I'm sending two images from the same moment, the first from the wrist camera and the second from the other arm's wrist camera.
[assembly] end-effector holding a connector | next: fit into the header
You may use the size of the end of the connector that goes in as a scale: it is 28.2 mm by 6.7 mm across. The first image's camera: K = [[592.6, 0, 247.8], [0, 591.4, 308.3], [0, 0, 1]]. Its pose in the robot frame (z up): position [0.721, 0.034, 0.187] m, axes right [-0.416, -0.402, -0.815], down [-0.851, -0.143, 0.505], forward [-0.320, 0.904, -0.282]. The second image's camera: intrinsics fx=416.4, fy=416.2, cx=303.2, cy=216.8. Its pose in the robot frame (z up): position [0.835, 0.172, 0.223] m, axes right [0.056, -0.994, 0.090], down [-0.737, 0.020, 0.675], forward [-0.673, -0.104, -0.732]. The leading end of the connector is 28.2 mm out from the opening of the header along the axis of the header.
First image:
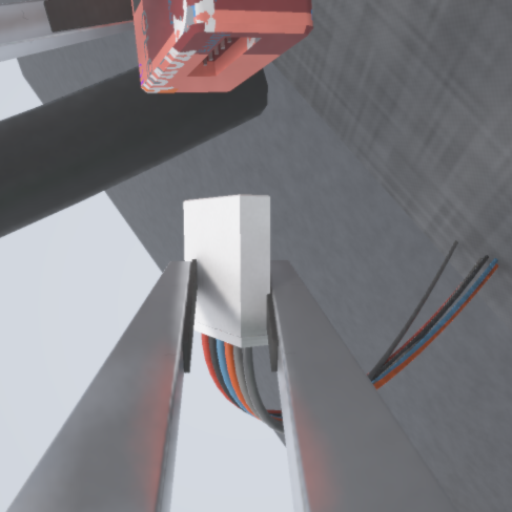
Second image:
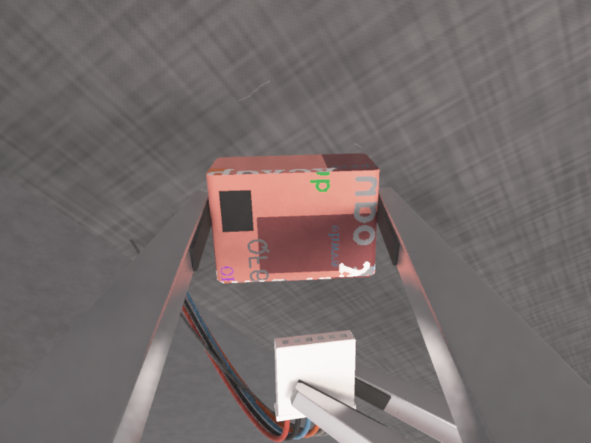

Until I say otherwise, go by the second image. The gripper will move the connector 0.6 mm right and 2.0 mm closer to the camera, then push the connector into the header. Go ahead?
Not yet. That move goes the wrong way. Swing the connector's tail end 5 degrees farther from the camera, pivoting on its leading end. Twist it 8 degrees counterclockwise, as seen from its tail end. Move the connector 0.6 mm right and 2.0 mm farther from the camera. Then push it straight in.

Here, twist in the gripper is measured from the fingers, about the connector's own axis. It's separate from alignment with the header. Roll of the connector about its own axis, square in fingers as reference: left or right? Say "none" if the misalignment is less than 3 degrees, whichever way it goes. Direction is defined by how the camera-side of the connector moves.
right

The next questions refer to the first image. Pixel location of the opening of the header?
[220, 59]

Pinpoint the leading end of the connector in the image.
[223, 198]

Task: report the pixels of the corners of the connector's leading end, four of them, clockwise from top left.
[183, 200], [239, 194], [270, 195], [209, 200]

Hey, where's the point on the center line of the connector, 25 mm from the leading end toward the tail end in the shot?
[224, 313]

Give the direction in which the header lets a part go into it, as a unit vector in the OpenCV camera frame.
[-0.09, -0.98, -0.15]

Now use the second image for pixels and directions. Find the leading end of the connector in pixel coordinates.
[314, 338]

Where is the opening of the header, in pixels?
[315, 265]

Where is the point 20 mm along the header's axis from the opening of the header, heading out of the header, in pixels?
[316, 315]

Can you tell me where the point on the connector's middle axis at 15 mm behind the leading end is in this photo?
[314, 374]

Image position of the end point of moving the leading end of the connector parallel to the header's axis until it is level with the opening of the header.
[313, 267]

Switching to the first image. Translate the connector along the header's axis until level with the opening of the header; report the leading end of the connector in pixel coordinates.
[210, 60]

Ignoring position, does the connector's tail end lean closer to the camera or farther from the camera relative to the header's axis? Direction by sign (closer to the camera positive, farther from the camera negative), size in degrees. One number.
1

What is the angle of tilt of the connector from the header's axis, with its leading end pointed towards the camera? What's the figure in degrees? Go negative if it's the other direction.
-1
